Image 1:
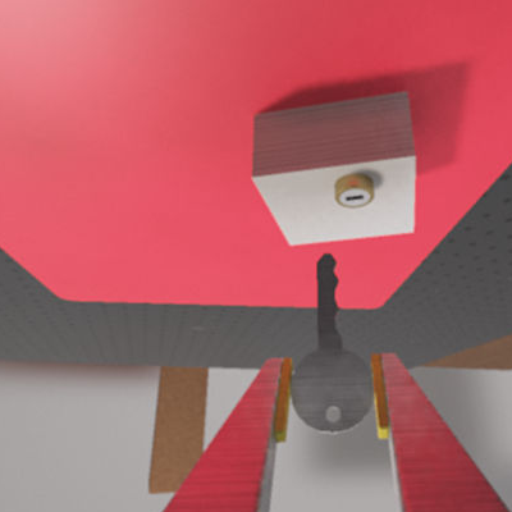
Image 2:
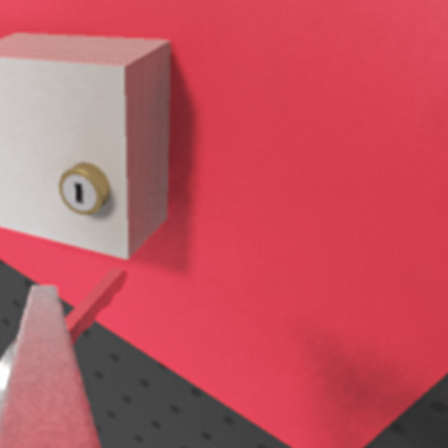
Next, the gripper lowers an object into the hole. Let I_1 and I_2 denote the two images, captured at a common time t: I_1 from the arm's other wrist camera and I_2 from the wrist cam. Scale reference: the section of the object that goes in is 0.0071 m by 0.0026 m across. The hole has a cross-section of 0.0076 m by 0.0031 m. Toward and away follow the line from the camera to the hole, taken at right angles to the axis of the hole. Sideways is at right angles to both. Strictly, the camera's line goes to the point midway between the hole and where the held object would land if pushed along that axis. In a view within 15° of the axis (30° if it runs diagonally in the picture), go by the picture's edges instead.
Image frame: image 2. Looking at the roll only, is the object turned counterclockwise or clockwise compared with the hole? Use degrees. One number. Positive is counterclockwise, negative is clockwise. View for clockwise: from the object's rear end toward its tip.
-6.4

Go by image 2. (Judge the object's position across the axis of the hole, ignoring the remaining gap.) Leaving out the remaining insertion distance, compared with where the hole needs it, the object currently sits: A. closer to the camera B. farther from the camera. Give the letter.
A

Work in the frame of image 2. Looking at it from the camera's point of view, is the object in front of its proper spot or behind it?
front

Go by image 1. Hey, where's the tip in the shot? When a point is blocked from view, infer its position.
x=327, y=254

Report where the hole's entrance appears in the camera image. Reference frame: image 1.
x=354, y=197

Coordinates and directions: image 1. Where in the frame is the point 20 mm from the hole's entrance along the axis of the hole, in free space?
x=357, y=239

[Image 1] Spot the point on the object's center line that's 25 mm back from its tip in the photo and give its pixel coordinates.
x=330, y=332

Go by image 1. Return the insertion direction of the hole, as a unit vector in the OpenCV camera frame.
[-0.03, -0.94, 0.35]

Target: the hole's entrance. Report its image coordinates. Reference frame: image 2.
x=79, y=193

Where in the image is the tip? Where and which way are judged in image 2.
x=122, y=273

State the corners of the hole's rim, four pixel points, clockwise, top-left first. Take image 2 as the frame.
x=74, y=182, x=82, y=183, x=83, y=204, x=75, y=202

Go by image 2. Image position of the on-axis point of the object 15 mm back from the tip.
x=92, y=307

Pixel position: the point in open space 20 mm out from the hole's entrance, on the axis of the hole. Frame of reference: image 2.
x=46, y=219

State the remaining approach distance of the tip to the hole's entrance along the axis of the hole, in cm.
4.5 cm

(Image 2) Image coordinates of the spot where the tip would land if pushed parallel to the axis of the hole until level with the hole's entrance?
x=193, y=197

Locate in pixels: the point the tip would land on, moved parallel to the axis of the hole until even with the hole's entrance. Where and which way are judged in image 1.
x=323, y=137
